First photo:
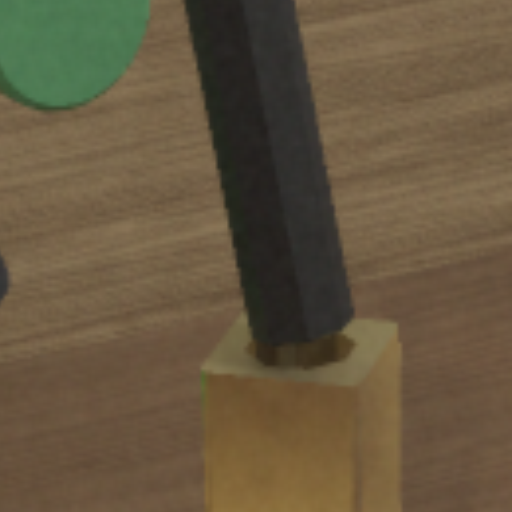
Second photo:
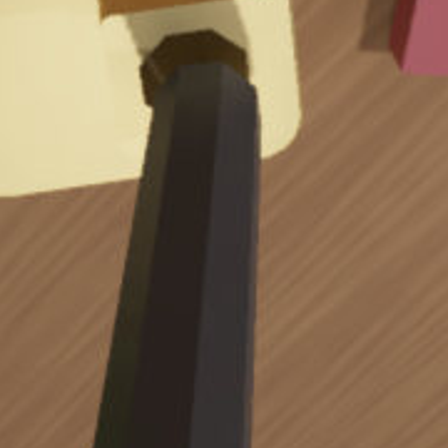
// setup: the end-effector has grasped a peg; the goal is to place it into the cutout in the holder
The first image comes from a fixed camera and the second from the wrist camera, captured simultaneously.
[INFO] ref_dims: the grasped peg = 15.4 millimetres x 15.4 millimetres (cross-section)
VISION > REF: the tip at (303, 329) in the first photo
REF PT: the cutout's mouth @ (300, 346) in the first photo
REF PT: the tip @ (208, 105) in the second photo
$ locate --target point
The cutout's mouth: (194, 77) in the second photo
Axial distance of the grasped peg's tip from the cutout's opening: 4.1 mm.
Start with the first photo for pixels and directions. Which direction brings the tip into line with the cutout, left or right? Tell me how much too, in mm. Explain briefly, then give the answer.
Tip at (303, 329), cutout at (300, 346)
Gap along the axis ≈ 4.1 mm
Pushed straight in, it lands at (304, 353)
Its miss has a component of 3.4 px right
Scale that way ≈ 6.33 px/mm
Offset = 3.4 / 6.33 = 0.5 mm
Final answer: Left, 0.5 mm
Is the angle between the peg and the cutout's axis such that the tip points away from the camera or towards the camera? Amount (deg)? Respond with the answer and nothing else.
Towards, 6 degrees
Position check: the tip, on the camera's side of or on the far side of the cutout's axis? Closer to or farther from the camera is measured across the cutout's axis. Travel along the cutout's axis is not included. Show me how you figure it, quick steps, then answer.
The first photo: tip at (303, 329), cutout at (300, 346)
The second photo: tip at (208, 105), cutout at (194, 77)
Let g be the gap along the axis, d the offset away from the first photo's camera, and s the offset to the right in the first photo
s ≈ 0.5 mm
In the first photo it looks 2.7 mm out along the axis: 0.92 g + 0.4 d = 2.7
In the second photo it looks 4.4 mm out along the axis: 0.58 g - 0.79 d - 0.18 s = 4.4
Solving: g = 4.1 mm, d = -2.7 mm
Final answer: Camera's side
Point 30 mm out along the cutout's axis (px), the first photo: (296, 169)
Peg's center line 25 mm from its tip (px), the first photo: (273, 178)
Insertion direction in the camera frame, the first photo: [0.02, 0.91, 0.42]
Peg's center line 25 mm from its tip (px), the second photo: (197, 214)
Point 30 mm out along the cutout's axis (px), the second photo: (223, 212)
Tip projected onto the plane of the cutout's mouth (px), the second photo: (204, 89)
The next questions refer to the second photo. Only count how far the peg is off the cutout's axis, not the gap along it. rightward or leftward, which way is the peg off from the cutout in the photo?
rightward
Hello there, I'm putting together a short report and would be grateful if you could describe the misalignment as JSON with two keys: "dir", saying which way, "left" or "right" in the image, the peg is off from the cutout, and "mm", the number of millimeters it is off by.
{"dir": "right", "mm": 1.1}
